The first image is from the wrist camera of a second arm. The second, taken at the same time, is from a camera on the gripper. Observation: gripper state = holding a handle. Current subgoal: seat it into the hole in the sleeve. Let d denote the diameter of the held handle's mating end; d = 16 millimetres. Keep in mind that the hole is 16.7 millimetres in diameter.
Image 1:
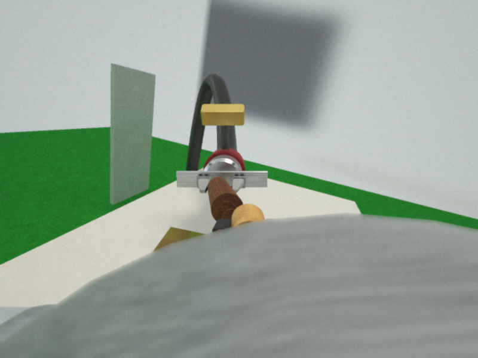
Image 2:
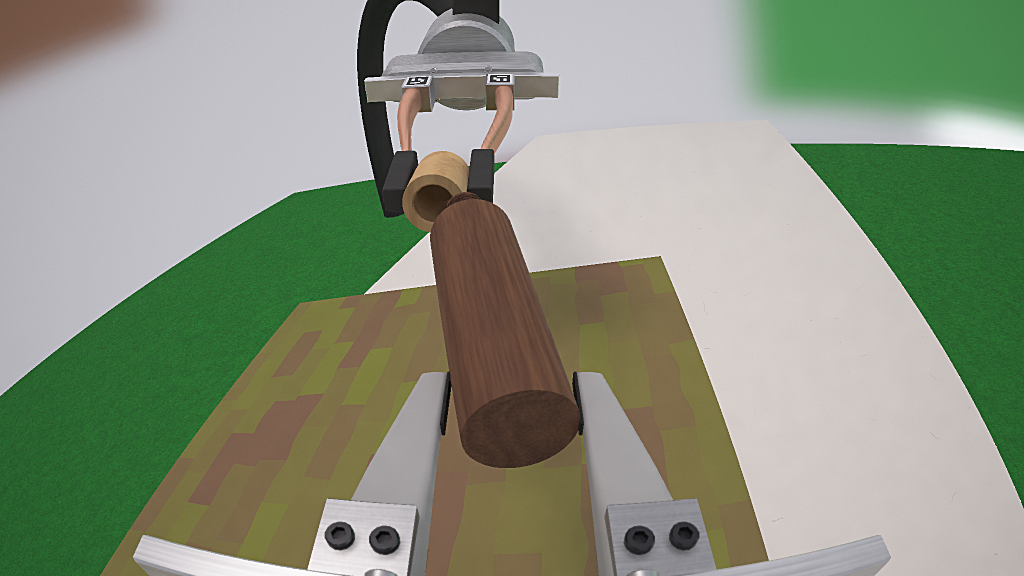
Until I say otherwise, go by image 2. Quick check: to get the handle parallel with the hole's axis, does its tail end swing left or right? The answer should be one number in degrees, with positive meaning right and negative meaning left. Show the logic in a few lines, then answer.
Leading end at (464,209)
50 mm back along its center line: (481,277)
If it were straight, that would be at (451,272)
The difference has a component of 30.3 px right
At about 3.17 px/mm, that's 30.3 / 3.17 = 9.6 mm
Its tail end leans asin(9.6 / 50) = 11° that way, so its leading end points left
Answer: -11
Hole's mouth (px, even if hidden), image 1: (247,219)
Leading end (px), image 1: (231,218)
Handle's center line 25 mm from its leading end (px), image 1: (227,208)
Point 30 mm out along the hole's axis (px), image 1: (246,206)
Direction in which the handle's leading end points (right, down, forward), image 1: [0.19, 0.19, -0.96]
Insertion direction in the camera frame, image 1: [0.00, 0.23, -0.97]
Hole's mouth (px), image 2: (433,204)
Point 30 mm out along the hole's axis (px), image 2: (422,237)
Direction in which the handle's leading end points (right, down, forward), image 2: [-0.19, -0.56, 0.81]
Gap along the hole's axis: 3.9 mm
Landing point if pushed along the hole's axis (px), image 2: (465,205)
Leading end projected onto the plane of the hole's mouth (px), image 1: (231,220)
